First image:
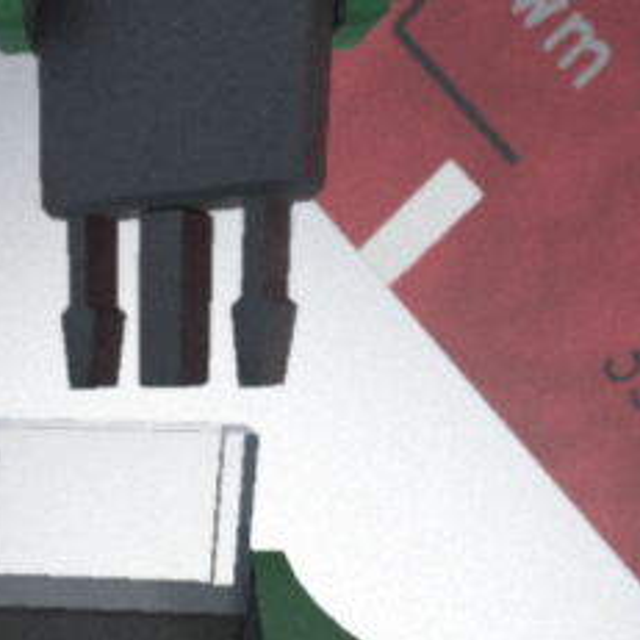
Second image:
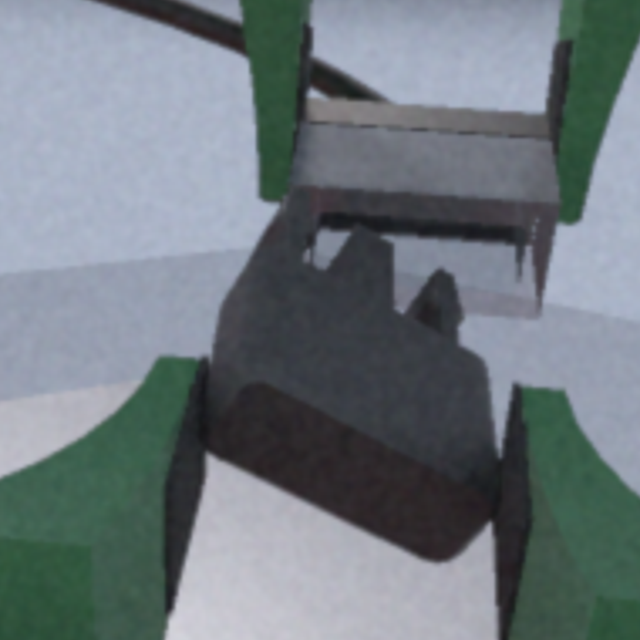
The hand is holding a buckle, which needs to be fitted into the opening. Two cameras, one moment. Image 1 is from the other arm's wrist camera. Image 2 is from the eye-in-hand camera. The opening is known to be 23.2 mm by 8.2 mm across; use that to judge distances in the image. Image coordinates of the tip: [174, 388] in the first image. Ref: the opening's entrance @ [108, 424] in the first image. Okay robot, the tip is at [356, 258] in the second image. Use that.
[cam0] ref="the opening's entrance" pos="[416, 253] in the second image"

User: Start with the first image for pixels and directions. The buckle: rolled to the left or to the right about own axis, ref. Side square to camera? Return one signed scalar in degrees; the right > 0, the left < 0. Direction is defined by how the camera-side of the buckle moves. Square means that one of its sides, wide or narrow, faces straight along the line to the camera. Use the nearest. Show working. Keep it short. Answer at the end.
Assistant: Across its tip, its midline runs from [84, 389] to [273, 387]
Square to the camera, that would run from [72, 391] to [279, 385]
So it's rolled about 24° to the left
Answer: -24
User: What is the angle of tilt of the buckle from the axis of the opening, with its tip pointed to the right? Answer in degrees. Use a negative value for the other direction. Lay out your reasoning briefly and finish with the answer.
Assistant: Tip at [174, 388]
30 mm back along its center line: [179, 54]
If it were straight, that would be at [194, 52]
The difference has a component of 14.5 px to the left
At about 10.98 px/mm, that's 14.5 / 10.98 = 1.3 mm
Its tail end leans asin(1.3 / 30) = 2° that way, so its tip points to the right
Answer: +2
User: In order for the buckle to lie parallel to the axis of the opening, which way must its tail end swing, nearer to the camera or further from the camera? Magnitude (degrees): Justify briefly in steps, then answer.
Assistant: If it were straight, the buckle would be seen about 87° from end-on
It's seen about 88° from end-on
Its tail end leans 88 - 87 = 1° further from the camera, so its tip points nearer to the camera
Answer: 1 degree nearer
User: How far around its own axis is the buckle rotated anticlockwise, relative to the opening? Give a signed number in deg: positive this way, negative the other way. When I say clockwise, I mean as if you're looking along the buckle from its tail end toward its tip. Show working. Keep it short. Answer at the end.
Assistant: Across its tip, its midline runs from [84, 389] to [273, 387]
Matched to the opening, that would run from [72, 391] to [278, 385]
So it's rolled about 28° clockwise
Answer: -28
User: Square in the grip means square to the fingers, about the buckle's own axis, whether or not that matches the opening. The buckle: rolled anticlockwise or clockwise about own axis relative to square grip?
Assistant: Clockwise
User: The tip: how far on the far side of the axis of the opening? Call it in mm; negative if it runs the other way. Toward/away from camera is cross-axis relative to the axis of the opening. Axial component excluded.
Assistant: -0.5
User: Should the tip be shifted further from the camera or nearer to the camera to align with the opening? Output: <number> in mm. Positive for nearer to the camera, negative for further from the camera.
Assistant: -0.5
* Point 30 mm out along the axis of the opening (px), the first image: [122, 99]
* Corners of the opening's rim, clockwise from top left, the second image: [312, 210], [529, 226], [517, 295], [308, 278]
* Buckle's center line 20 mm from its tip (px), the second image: [354, 357]
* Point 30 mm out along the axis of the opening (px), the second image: [410, 398]
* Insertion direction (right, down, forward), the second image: [0.13, -0.61, 0.78]
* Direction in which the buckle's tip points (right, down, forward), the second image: [0.09, -0.63, 0.77]
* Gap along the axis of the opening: 3.7 mm
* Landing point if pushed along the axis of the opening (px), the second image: [358, 243]
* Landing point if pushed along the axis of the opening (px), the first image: [172, 426]
